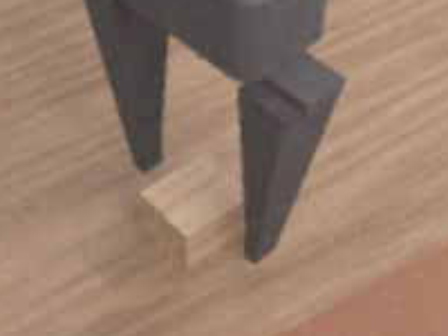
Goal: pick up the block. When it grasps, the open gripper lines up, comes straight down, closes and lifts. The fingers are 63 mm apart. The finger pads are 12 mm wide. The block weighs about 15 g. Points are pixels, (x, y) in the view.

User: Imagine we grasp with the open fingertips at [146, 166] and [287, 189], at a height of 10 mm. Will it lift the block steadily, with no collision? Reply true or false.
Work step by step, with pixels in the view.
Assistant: Way in: clear.
The fingers overlap it by 12 mm from their tips.
They meet a corner or a slope.
That's too steep for friction to hold.
Answer: false
